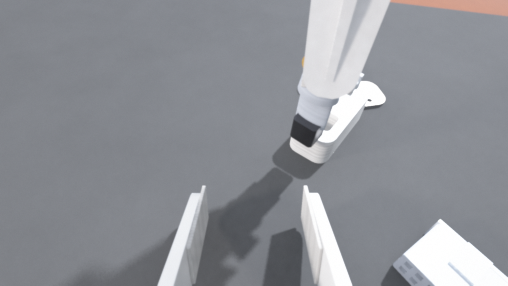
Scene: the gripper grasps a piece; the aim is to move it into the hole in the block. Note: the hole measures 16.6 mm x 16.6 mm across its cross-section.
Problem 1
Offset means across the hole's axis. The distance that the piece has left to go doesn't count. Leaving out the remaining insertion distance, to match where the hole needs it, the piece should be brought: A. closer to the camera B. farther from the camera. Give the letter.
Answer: B

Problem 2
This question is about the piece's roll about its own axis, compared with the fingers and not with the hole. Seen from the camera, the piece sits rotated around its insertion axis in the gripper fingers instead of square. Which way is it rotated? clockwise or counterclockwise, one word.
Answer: clockwise

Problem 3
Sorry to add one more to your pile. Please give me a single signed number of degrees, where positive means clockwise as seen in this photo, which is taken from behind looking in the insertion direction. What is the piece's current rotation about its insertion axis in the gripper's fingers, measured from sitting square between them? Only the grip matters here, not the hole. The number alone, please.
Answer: 25

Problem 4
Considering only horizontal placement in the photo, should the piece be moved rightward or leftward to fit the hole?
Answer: It should be moved rightward.

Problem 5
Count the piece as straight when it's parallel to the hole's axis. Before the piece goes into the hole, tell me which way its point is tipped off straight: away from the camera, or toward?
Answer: Away

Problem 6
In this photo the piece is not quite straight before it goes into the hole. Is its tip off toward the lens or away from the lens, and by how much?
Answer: Away from the lens, 4°
